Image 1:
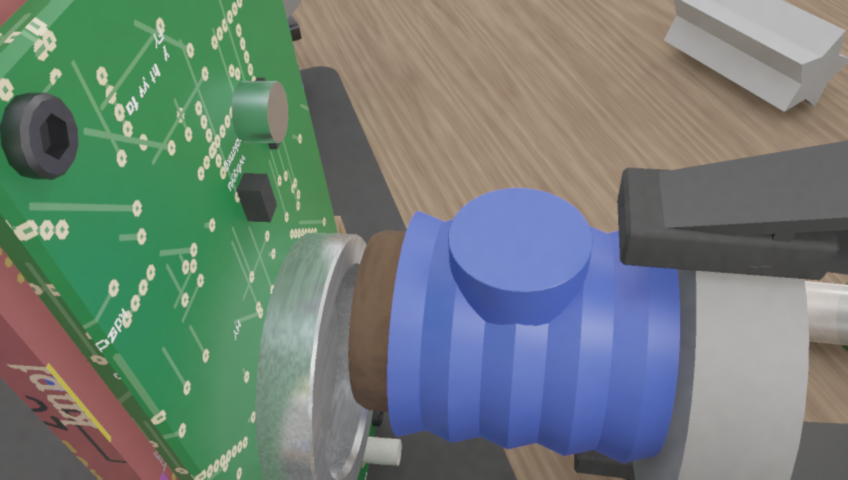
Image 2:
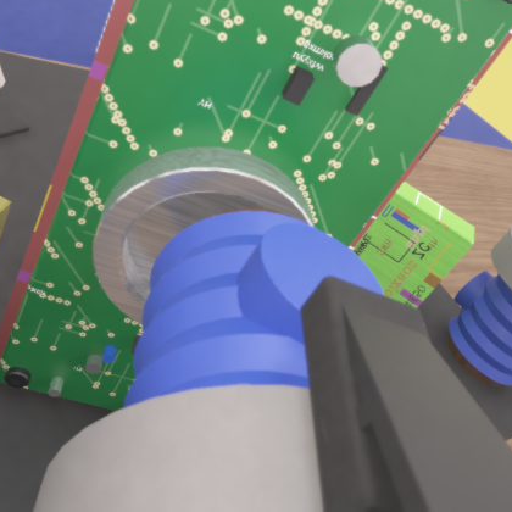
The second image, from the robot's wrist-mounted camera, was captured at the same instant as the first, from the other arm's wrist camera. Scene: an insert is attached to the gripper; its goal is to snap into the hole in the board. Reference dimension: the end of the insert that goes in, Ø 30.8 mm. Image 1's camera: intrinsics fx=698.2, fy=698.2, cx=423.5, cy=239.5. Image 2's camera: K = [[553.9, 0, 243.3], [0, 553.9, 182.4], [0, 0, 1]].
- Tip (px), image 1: (370, 318)
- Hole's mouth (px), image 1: (351, 368)
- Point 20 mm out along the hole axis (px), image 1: (467, 376)
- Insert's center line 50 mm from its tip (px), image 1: (671, 346)
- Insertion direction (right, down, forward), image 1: [-0.99, -0.04, 0.14]
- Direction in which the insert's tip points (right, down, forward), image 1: [-0.99, -0.08, 0.15]
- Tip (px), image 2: (250, 267)
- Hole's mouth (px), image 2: (206, 264)
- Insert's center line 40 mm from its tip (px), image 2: (252, 460)
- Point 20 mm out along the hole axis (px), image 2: (204, 341)
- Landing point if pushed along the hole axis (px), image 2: (249, 258)
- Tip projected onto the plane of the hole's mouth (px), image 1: (355, 317)
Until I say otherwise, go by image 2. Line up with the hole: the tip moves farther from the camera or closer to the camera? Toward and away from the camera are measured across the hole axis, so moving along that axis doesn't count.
Farther
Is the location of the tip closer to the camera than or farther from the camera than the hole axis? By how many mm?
Closer, 1.4 mm
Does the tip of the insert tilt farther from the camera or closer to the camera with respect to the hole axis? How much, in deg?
0°
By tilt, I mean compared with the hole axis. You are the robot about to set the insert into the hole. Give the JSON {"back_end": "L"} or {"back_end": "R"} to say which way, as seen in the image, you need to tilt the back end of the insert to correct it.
{"back_end": "R"}
